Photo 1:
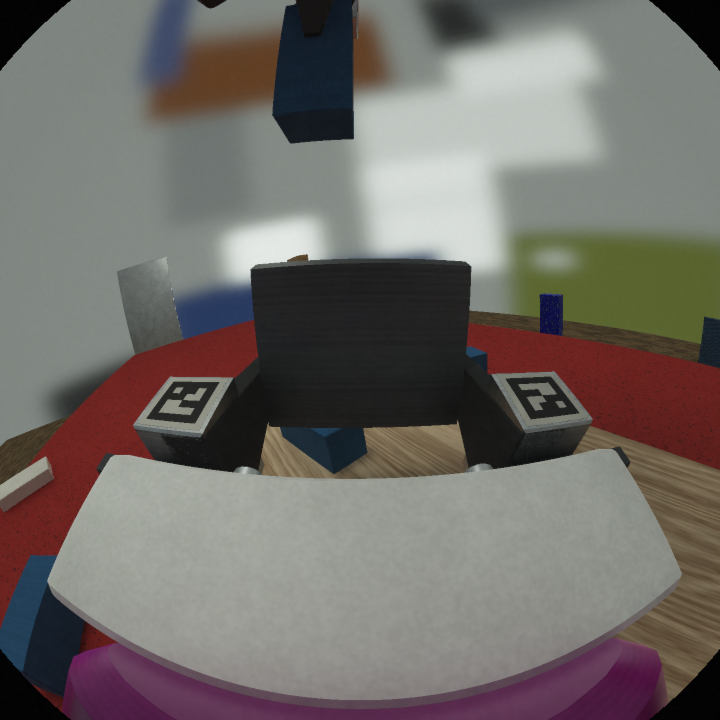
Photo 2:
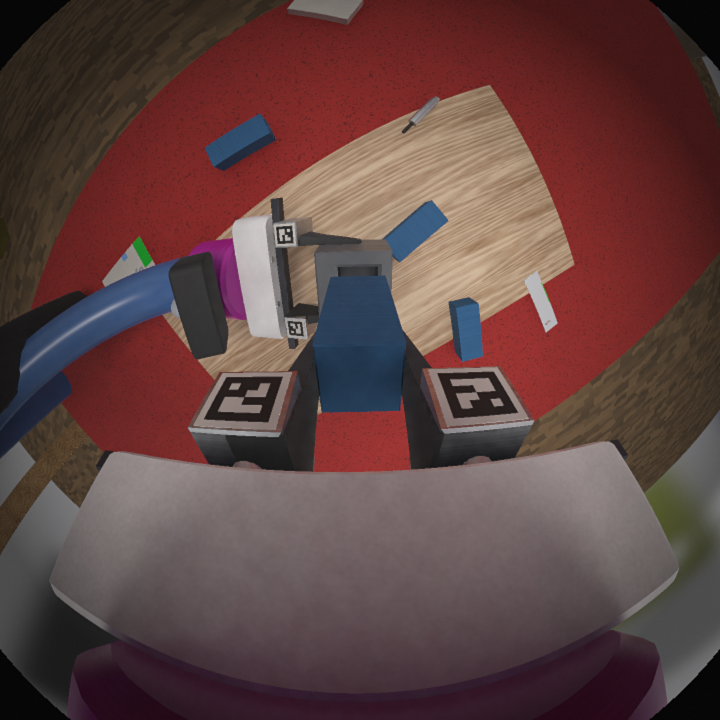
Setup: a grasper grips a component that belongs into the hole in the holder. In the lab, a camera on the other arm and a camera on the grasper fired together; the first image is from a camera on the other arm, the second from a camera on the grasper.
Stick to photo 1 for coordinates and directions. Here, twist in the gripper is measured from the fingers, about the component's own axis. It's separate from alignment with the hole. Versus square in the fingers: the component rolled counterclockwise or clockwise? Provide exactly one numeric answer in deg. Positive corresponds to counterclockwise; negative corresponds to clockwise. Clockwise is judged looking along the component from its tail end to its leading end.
0
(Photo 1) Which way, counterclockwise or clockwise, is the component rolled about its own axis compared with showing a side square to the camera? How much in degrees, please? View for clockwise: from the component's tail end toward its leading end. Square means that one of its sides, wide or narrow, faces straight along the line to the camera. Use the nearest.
8° clockwise
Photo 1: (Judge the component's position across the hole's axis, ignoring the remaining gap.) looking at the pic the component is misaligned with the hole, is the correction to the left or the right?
to the right
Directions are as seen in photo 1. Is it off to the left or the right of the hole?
left
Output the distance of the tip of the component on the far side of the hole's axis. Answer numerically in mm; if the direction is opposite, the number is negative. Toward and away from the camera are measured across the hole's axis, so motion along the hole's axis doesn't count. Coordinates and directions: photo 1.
1
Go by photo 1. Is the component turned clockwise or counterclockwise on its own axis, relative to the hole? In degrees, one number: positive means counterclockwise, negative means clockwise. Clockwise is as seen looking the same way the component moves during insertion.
0
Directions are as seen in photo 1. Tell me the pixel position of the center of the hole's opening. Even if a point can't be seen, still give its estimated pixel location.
(346, 260)
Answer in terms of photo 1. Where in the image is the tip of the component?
(316, 127)
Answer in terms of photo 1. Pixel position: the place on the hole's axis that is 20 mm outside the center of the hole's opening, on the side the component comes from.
(345, 198)
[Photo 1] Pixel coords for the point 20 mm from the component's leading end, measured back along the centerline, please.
(318, 82)
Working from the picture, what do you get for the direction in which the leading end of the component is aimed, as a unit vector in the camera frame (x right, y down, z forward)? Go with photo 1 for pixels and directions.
[0.01, 0.95, 0.32]
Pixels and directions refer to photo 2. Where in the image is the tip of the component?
(358, 300)
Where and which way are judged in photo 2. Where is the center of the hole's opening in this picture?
(358, 286)
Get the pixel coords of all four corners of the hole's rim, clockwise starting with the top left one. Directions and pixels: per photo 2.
(337, 268), (378, 267), (378, 304), (339, 305)
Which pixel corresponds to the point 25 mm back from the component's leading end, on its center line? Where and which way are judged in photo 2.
(359, 326)
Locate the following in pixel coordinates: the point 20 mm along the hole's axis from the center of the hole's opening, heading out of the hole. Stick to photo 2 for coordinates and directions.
(358, 298)
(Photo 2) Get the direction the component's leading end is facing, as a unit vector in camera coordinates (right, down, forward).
[-0.01, -0.55, 0.83]
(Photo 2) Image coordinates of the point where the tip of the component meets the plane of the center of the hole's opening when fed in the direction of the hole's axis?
(357, 272)
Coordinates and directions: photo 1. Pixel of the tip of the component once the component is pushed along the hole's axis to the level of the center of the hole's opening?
(317, 261)
